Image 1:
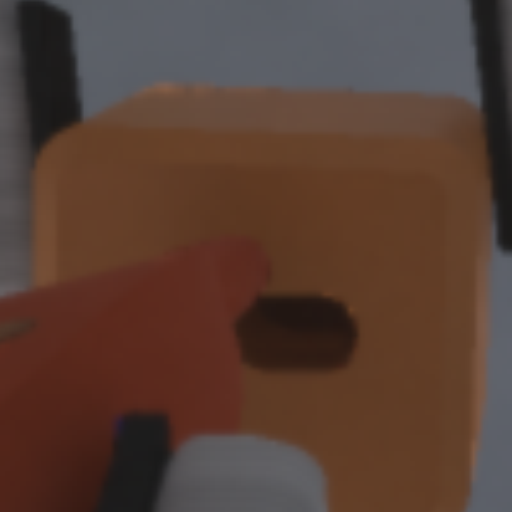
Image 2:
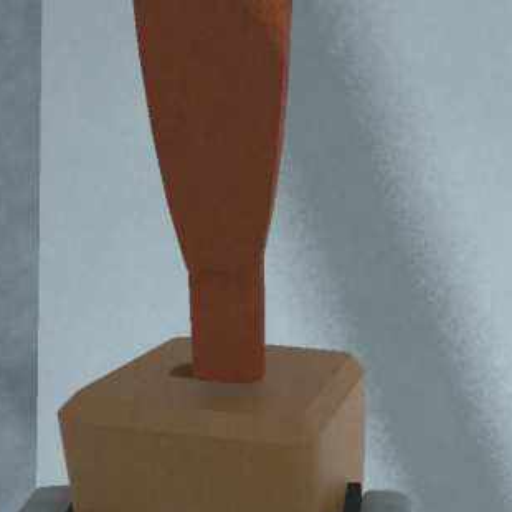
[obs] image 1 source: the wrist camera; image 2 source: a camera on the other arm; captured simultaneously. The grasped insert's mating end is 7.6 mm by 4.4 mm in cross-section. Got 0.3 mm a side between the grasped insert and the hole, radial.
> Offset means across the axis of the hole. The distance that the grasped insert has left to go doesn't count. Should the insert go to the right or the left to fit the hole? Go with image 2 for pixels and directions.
It should go to the left.
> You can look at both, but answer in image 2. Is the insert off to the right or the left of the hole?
It's off to the right.
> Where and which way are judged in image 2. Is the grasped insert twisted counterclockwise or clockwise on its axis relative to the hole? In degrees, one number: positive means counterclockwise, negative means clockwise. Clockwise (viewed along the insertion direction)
+16
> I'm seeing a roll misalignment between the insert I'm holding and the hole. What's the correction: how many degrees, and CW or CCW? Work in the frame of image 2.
16° CW
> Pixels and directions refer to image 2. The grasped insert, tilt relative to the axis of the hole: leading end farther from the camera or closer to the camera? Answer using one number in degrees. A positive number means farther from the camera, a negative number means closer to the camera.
+1
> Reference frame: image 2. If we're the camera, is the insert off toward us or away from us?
toward us
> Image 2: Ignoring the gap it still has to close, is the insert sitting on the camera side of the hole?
Yes
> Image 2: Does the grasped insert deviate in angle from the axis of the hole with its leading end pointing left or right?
left
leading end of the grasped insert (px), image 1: (212, 273)
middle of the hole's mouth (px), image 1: (292, 333)
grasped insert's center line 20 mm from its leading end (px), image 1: (133, 344)
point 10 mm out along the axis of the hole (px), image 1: (269, 371)
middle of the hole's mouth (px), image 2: (204, 371)
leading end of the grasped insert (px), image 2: (229, 376)
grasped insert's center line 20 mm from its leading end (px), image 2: (224, 184)
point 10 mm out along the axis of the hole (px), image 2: (197, 285)
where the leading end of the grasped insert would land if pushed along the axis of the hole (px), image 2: (230, 386)
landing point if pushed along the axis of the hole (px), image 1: (216, 270)
